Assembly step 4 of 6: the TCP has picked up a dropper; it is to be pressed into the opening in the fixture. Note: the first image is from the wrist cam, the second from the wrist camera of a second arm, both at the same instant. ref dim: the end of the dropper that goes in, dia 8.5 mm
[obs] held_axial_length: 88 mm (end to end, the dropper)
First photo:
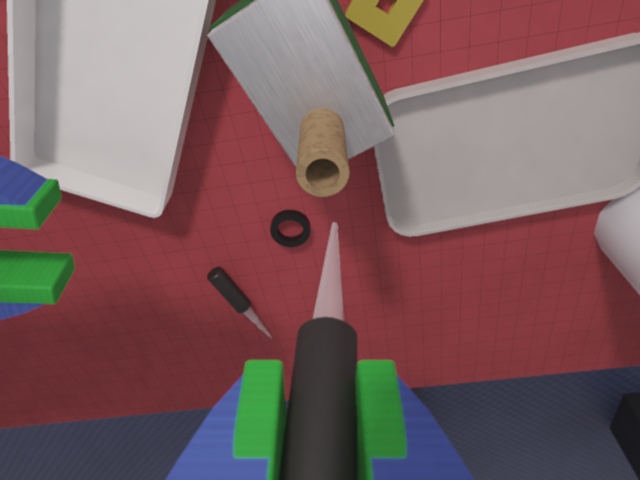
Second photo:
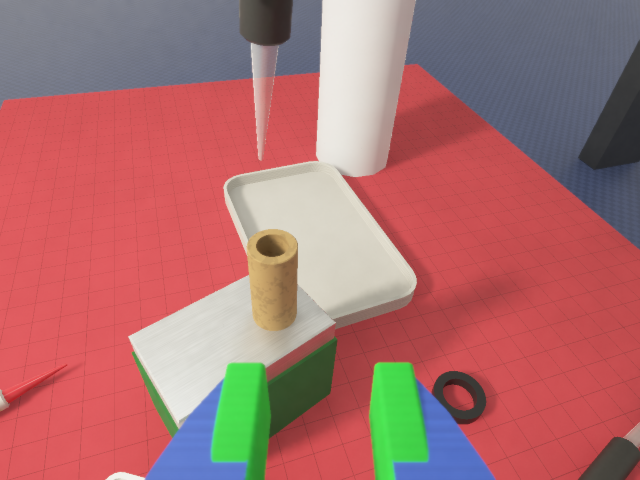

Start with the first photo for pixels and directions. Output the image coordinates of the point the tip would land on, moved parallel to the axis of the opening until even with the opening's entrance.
(331, 167)
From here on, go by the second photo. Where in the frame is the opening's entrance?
(272, 245)
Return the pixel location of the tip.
(260, 158)
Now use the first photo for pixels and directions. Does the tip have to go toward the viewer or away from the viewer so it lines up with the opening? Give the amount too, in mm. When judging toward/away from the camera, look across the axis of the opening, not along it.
2.9 mm away
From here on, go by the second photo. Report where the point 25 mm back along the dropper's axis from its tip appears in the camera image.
(262, 95)
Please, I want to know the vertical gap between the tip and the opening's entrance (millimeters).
40.4
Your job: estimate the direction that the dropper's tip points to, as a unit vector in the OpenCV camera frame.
[-0.12, 0.69, 0.72]
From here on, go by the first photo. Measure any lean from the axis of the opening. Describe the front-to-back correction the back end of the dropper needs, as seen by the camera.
Leaning toward the camera
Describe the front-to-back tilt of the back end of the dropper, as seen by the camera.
Leaning away from the camera
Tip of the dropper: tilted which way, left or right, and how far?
3.9° to the right
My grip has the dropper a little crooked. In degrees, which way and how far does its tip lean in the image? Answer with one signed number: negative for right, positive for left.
-3.9°
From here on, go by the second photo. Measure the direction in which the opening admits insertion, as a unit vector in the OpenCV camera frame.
[-0.05, 0.73, 0.68]
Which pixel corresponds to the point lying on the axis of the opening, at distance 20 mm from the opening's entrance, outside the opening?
(271, 208)
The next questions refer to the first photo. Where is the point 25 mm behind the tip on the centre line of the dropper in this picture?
(330, 279)
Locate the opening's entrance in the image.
(322, 174)
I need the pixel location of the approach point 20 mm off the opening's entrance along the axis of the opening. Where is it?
(322, 199)
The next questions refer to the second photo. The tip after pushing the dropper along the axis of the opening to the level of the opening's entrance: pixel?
(264, 239)
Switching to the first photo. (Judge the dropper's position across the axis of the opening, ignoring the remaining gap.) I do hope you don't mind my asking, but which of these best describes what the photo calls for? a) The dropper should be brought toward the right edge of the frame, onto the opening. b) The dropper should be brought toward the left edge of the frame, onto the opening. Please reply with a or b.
b
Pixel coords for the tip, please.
(334, 224)
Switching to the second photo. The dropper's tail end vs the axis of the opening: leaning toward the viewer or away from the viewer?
toward
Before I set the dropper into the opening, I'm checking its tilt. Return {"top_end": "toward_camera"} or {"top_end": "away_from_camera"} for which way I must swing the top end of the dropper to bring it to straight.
{"top_end": "away_from_camera"}
